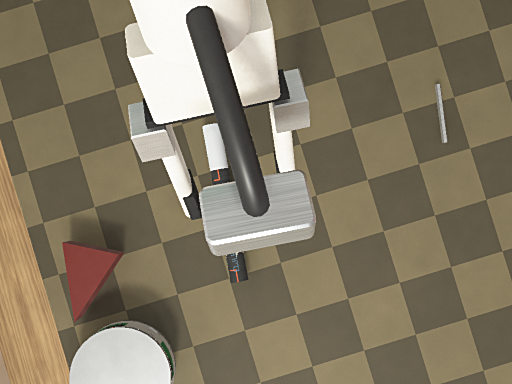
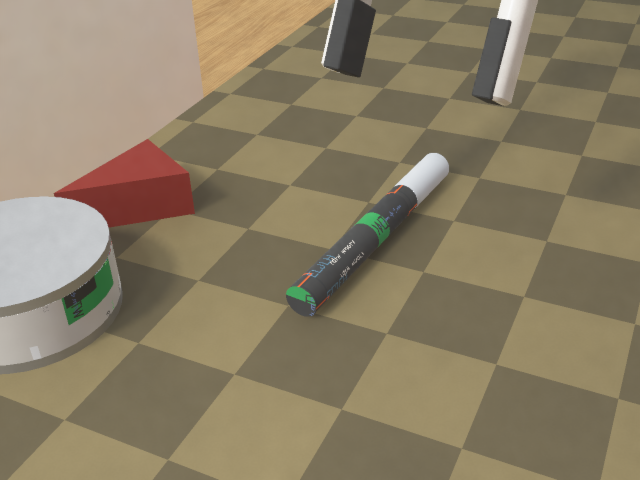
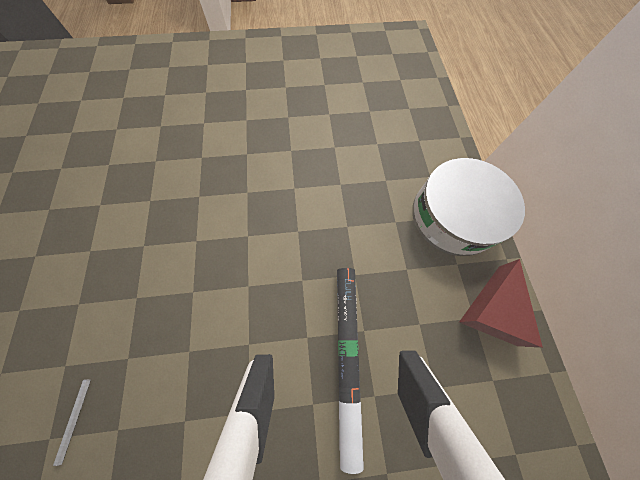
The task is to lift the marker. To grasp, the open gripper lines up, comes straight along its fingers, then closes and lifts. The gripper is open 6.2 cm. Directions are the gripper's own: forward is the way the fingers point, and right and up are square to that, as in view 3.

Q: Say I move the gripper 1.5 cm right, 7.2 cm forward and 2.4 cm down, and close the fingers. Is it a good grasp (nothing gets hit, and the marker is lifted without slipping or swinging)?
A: Yes.

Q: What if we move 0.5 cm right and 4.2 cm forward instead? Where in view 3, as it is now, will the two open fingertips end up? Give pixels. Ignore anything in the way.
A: (291, 331) and (384, 329)

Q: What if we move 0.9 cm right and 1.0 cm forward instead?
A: (294, 363) and (409, 360)

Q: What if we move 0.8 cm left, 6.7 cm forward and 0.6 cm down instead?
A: (276, 322) and (358, 320)

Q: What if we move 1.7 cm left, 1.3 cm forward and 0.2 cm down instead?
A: (245, 364) and (358, 360)

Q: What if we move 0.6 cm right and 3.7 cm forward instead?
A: (292, 335) and (389, 333)

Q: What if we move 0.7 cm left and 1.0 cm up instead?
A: (258, 358) and (384, 354)

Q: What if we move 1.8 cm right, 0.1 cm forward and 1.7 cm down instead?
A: (310, 404) and (430, 400)
